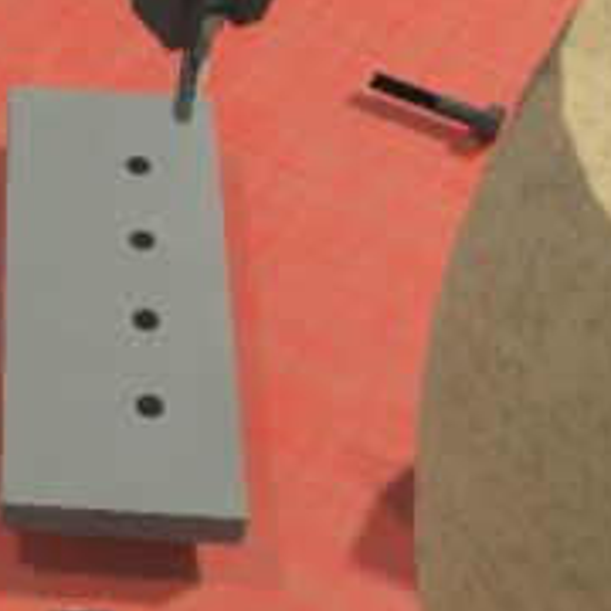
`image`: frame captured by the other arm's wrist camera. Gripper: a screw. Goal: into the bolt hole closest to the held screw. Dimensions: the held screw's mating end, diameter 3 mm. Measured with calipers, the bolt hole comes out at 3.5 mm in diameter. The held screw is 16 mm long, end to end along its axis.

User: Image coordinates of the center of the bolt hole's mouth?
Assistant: (145,319)
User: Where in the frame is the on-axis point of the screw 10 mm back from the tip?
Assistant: (196,50)
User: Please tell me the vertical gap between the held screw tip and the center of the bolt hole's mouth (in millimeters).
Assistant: 35.6 mm
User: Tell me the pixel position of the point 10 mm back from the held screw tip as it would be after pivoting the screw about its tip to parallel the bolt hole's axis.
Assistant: (195,50)
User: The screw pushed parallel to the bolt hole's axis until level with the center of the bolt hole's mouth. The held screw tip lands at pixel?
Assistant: (145,319)
